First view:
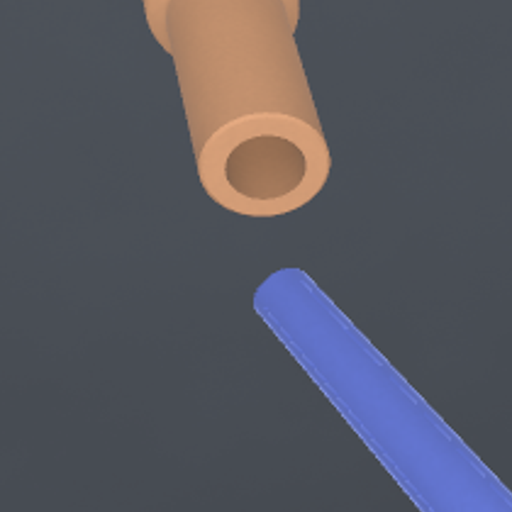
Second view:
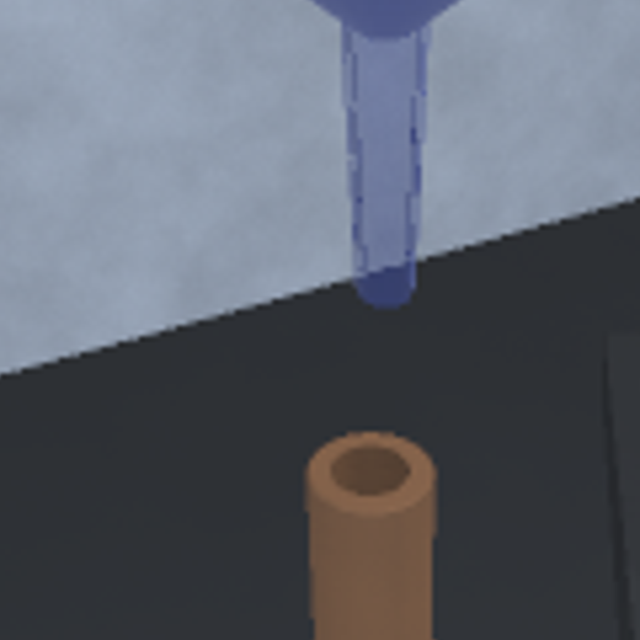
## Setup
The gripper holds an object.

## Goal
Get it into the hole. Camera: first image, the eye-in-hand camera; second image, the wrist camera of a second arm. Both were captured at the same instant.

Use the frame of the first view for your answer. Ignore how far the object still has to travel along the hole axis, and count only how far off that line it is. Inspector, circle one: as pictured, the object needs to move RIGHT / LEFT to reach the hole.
Right

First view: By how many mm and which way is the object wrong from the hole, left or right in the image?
1.8 mm left

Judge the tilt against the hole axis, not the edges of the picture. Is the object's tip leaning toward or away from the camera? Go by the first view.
It's leaning toward the camera.

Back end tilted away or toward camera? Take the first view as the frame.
away

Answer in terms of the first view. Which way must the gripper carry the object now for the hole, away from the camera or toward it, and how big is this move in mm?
Away from the camera, 2.6 mm.

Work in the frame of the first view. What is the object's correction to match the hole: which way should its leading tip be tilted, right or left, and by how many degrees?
Right, 21 degrees

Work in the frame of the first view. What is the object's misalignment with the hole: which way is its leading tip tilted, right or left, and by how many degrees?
Left, 21 degrees
